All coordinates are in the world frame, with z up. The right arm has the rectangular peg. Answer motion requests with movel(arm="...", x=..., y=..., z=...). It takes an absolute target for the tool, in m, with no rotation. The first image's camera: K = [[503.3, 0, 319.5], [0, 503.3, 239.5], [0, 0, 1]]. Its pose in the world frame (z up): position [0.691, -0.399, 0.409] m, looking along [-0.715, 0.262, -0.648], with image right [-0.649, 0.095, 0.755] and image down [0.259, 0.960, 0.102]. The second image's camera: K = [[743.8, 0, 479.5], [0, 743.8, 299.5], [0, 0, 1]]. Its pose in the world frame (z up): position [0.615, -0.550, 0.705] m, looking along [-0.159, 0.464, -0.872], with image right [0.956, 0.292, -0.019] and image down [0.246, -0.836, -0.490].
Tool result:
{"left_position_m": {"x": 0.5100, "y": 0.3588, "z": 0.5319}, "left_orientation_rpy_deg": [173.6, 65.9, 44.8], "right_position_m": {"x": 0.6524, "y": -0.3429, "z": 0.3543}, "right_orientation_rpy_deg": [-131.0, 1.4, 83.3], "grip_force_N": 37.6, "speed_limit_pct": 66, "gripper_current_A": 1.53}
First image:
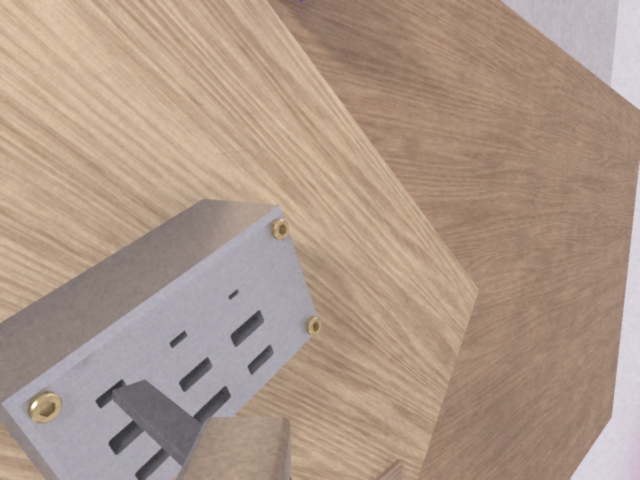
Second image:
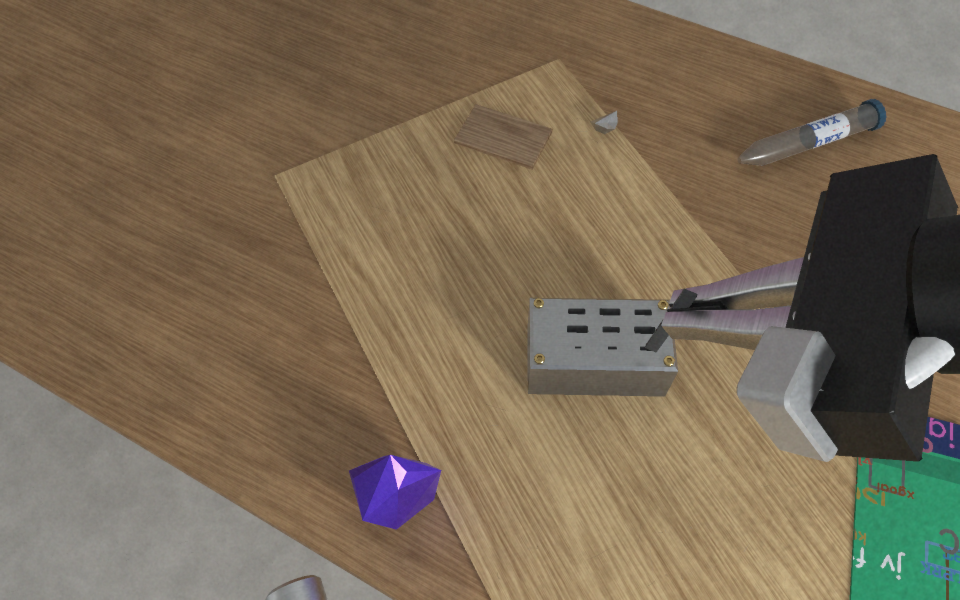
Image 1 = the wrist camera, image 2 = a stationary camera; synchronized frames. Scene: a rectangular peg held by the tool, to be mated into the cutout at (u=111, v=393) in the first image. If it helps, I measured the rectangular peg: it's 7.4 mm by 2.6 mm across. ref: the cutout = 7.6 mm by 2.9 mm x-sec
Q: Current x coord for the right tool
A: 0.6524 m
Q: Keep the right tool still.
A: movel(arm="right", x=0.6524, y=-0.3429, z=0.3543)
